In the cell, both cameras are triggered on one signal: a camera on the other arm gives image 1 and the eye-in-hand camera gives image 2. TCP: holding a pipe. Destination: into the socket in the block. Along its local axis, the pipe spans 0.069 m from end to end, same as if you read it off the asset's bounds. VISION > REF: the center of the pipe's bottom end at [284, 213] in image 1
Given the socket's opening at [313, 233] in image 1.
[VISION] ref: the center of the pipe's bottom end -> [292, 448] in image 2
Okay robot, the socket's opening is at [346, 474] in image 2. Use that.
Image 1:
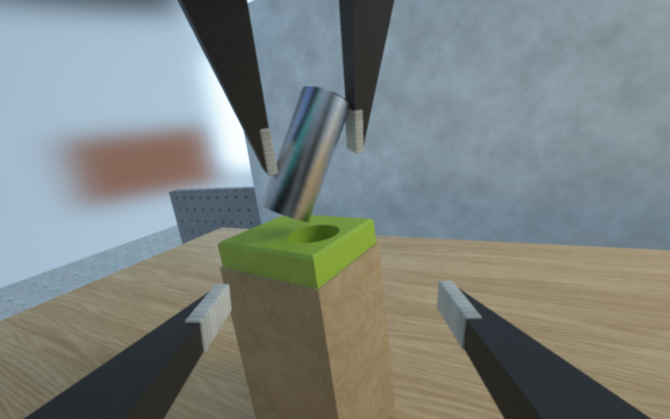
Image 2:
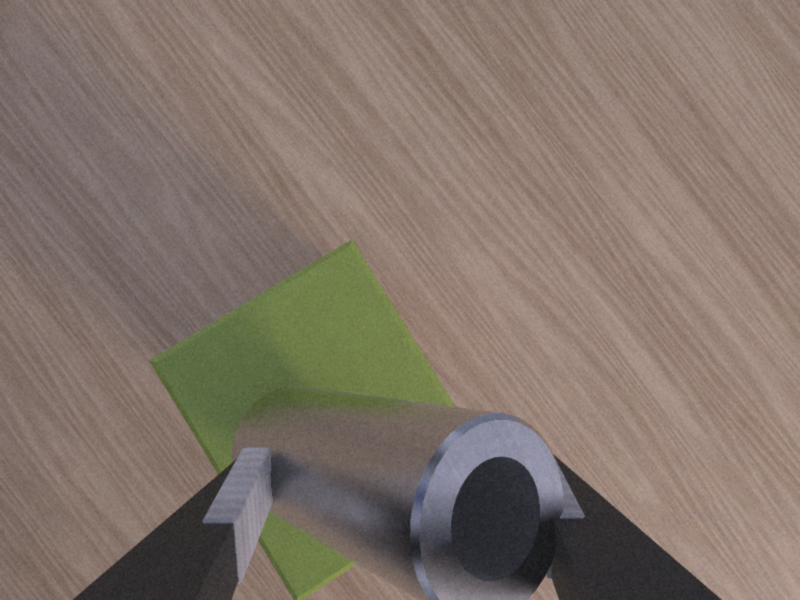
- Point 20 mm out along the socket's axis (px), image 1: [308, 198]
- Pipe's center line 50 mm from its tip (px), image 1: [315, 129]
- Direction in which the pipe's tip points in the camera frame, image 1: [-0.34, 0.94, 0.02]
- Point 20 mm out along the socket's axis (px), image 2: [344, 494]
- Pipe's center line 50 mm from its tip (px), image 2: [418, 491]
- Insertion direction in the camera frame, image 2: [-0.07, 0.06, 1.00]
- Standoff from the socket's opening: 12.8 mm
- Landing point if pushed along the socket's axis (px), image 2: [297, 439]
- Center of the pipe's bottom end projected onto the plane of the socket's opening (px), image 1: [288, 234]
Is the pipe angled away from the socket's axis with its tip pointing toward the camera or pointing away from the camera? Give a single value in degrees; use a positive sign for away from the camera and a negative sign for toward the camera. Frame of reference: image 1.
-9
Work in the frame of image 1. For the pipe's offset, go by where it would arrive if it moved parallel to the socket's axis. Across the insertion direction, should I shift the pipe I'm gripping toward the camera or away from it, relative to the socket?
I should shift it toward the camera.
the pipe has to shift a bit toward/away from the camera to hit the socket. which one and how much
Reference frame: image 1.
toward, 5.5 mm
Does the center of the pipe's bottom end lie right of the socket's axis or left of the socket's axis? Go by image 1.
Left
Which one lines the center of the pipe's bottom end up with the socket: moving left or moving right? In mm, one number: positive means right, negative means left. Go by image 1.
14.3
